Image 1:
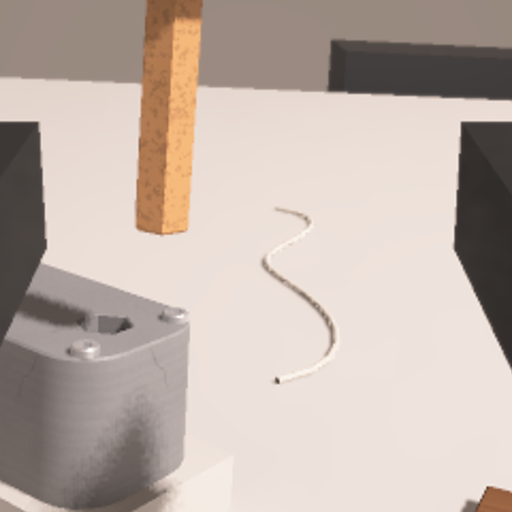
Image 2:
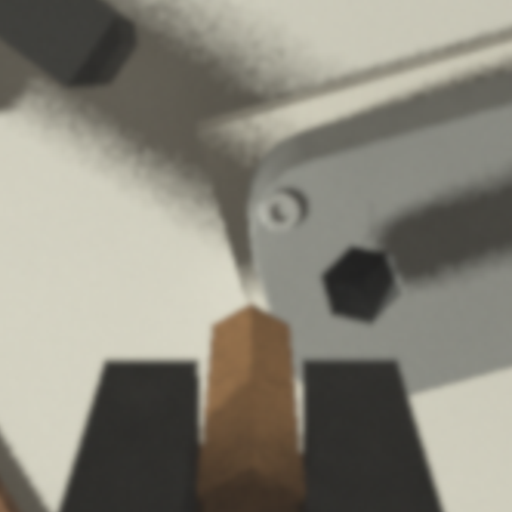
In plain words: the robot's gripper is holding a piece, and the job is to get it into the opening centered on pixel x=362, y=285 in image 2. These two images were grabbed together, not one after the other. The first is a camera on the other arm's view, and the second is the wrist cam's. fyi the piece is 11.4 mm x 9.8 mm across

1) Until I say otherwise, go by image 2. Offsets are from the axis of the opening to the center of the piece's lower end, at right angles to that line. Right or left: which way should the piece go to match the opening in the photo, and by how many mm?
Right, 16 mm
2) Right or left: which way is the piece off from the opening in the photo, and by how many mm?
Left, 16 mm
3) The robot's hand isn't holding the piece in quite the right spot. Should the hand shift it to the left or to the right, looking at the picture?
It should shift it to the right.
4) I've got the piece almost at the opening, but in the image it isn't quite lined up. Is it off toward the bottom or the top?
bottom
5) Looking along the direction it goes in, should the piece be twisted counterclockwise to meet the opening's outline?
Yes.
